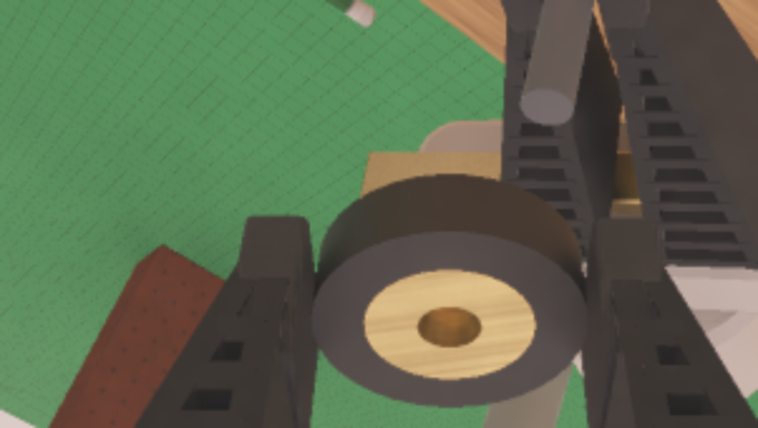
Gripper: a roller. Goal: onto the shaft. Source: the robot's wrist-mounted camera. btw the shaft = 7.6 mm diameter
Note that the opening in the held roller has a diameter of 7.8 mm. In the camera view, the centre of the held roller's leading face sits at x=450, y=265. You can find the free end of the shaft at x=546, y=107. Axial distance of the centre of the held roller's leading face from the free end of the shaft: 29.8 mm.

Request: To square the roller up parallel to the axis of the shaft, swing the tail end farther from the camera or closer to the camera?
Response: farther

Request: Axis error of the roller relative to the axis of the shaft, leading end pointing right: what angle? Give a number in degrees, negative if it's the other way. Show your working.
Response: Leading end at x=450, y=265
10 mm back along its center line: x=449, y=327
If it were straight, that would be at x=432, y=333
The difference has a component of 14.9 px right
At about 8.3 px/mm, that's 14.9 / 8.3 = 1.8 mm
Its tail end leans asin(1.8 / 10) = 10° that way, so its leading end points left
Final answer: -10

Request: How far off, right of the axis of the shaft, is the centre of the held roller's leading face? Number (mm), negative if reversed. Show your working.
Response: Leading end at x=450, y=265, shaft at x=546, y=107
Gap along the axis ≈ 29.8 mm
Pushed straight on, it lands at x=493, y=90
Its miss has a component of 55.2 px left
Scale that way ≈ 7.11 px/mm
Offset = 55.2 / 7.11 = 7.8 mm
Final answer: -7.8
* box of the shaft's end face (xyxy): [520, 89, 573, 125]
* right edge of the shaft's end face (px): x=572, y=113
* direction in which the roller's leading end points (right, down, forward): [0.02, -0.73, 0.68]
